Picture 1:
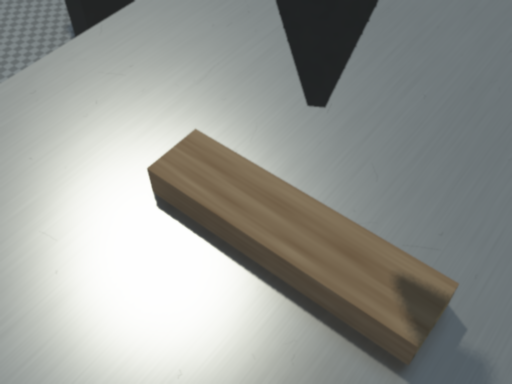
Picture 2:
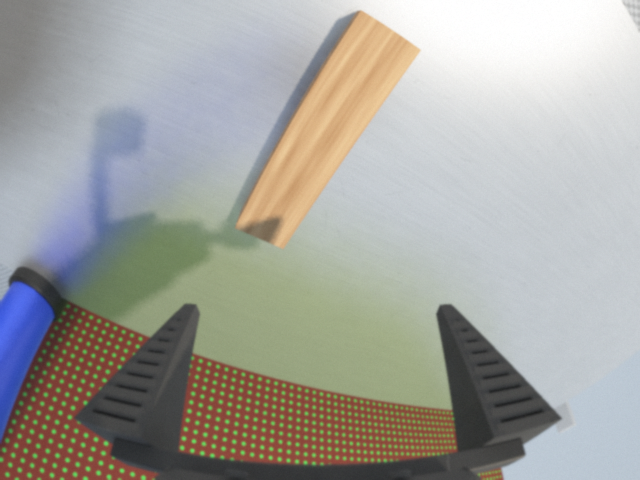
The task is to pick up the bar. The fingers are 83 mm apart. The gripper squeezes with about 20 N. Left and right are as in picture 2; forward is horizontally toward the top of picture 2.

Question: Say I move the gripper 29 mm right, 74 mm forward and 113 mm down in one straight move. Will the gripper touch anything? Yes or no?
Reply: No

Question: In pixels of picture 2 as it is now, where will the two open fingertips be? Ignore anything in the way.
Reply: (294, 38) and (447, 48)

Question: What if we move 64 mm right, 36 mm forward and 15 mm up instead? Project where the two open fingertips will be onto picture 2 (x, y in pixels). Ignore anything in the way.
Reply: (418, 261) and (635, 255)

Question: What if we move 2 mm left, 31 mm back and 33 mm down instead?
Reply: (228, 295) and (401, 296)

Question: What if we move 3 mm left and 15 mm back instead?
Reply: (202, 332) and (421, 333)

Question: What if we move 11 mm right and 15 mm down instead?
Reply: (234, 278) and (453, 277)

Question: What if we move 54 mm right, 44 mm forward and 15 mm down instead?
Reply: (361, 168) and (581, 185)

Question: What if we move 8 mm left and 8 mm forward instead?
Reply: (169, 293) and (419, 295)

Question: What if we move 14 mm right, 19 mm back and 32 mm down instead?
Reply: (256, 282) and (438, 281)

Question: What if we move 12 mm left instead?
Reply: (166, 306) and (403, 310)
